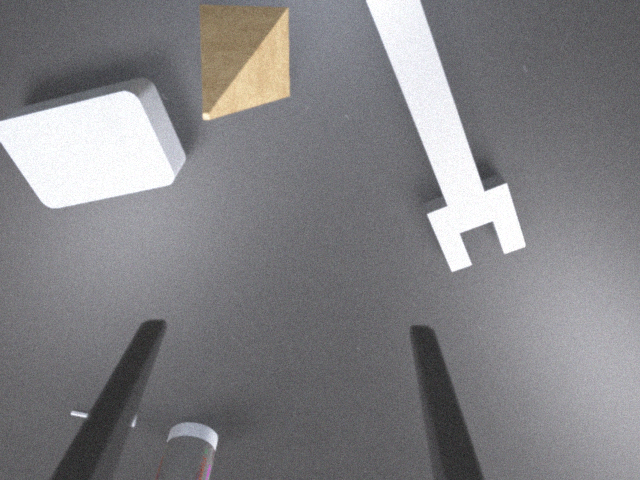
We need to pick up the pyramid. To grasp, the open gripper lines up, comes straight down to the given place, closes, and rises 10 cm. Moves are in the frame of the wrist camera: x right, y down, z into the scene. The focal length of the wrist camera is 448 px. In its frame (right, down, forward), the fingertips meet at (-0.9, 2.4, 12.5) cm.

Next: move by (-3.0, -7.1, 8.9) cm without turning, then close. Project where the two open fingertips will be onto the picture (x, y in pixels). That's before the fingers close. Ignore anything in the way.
(167, 141) and (309, 143)

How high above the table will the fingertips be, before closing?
7.1 cm

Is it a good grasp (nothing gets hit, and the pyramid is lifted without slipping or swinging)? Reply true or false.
false
